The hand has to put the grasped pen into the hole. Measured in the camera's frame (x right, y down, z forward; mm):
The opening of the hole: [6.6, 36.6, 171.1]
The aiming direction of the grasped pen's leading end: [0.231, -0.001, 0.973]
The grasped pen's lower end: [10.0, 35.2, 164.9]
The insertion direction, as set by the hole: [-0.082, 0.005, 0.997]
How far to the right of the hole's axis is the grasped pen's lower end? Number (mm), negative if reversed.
2.9
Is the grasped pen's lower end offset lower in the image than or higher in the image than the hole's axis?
higher
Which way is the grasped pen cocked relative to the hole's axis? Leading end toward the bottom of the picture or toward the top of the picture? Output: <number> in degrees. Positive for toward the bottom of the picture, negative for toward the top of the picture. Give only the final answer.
0
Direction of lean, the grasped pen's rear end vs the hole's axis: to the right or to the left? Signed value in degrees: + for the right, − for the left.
-18
